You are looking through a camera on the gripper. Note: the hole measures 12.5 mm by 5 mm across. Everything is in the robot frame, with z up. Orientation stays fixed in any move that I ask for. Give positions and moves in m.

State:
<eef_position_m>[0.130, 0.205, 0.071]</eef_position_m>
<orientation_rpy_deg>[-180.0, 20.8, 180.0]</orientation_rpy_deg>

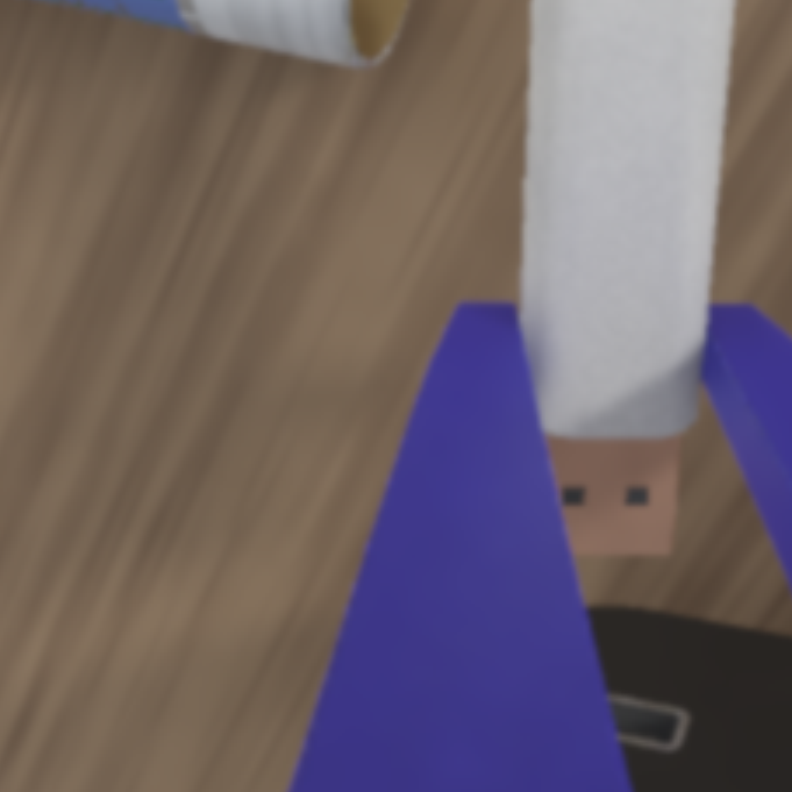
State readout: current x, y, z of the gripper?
[0.130, 0.205, 0.071]

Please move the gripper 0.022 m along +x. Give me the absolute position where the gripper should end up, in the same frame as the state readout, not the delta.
[0.152, 0.205, 0.071]
